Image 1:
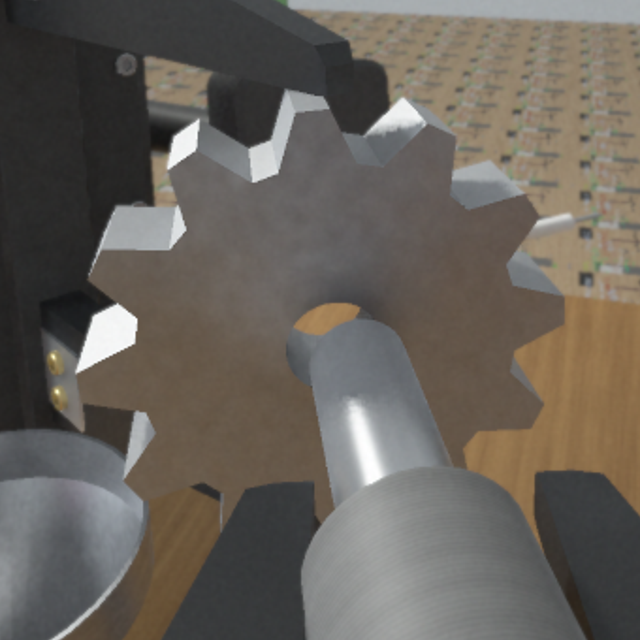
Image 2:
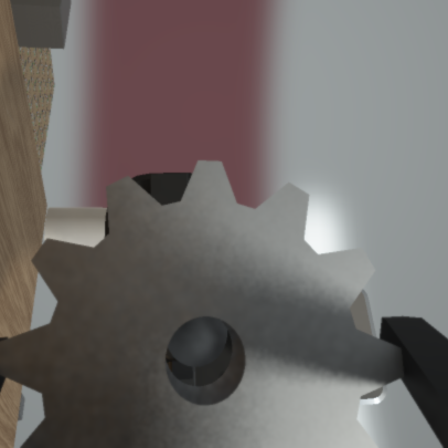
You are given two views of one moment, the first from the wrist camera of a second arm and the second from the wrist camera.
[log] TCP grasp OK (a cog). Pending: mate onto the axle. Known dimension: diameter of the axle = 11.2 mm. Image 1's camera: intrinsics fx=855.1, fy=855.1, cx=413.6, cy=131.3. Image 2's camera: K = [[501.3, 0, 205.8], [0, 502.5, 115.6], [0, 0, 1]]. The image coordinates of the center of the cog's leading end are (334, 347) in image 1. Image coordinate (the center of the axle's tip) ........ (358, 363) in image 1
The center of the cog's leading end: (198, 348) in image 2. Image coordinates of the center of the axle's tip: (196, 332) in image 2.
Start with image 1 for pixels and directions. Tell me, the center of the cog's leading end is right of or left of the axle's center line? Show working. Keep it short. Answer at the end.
Leading end at (334, 347), axle at (358, 363)
Gap along the axis ≈ 4.4 mm
Pushed straight on, it lands at (339, 365)
Its miss has a component of 18.8 px left
Scale that way ≈ 8.83 px/mm
Offset = 18.8 / 8.83 = 2.1 mm
Answer: Left
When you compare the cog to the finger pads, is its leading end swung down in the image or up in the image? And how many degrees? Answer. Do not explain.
0 deg
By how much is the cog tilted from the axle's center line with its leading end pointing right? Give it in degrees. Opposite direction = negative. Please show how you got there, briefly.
Leading end at (334, 347)
10 mm back along its center line: (325, 309)
If it were straight, that would be at (325, 309)
The difference has a component of 0.0 px right
At about 7.78 px/mm, that's 0.0 / 7.78 = 0.0 mm
Its rear end leans asin(0.0 / 10) = 0° that way
Answer: 0
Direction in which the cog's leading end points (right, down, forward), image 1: [0.21, 0.25, -0.95]
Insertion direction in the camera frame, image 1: [0.21, 0.25, -0.95]
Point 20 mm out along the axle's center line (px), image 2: (205, 344)
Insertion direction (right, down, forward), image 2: [-0.09, 0.32, 0.94]
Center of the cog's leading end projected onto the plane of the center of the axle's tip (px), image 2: (196, 345)
